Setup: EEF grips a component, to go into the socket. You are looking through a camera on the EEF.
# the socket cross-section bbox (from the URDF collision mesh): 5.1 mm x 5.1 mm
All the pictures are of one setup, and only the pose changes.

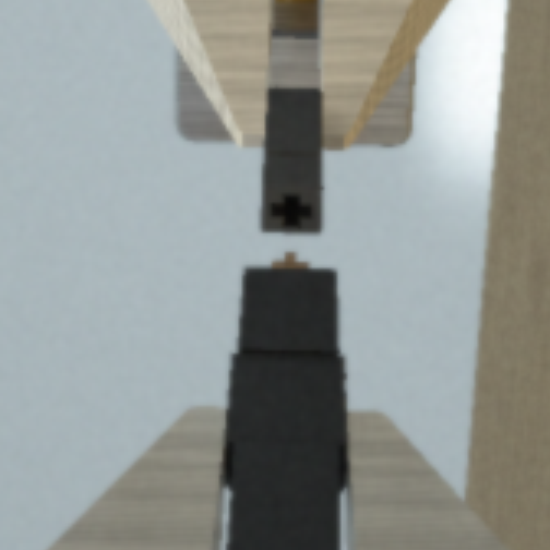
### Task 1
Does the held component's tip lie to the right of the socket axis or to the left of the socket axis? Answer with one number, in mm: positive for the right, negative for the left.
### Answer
0.0
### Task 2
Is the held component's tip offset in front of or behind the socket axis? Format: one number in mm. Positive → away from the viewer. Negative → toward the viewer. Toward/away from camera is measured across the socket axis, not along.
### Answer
0.0
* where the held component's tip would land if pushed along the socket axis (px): (291, 211)
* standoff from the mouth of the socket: 9.9 mm

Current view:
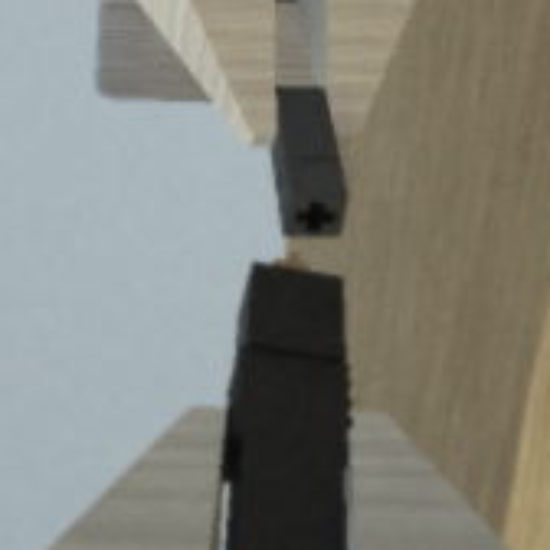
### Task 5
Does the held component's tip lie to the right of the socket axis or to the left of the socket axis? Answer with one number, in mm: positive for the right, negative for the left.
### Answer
-4.0
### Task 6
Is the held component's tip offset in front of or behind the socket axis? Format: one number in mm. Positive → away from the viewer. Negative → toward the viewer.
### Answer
-3.4
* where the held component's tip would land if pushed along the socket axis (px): (282, 203)
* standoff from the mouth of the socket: 10.4 mm
